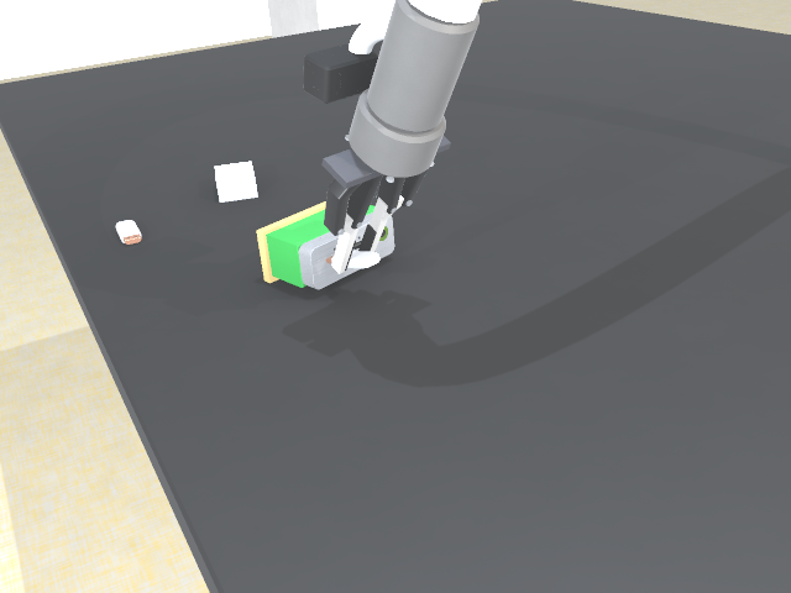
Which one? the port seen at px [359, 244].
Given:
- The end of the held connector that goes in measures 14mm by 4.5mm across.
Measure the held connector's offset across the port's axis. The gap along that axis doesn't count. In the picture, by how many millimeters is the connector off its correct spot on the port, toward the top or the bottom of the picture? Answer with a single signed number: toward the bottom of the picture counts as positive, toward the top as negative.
+16.2 mm
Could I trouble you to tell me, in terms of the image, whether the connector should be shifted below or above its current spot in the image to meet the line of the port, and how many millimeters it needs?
Above, 16.2 mm
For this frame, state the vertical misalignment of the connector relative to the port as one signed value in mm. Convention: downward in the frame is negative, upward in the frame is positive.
-16.2 mm
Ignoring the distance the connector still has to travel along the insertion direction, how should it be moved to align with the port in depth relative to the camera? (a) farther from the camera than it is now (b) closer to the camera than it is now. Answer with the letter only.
a
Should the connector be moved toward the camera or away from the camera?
away from the camera
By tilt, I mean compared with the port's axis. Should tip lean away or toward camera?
toward
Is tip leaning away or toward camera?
away
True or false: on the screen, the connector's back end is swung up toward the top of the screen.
True
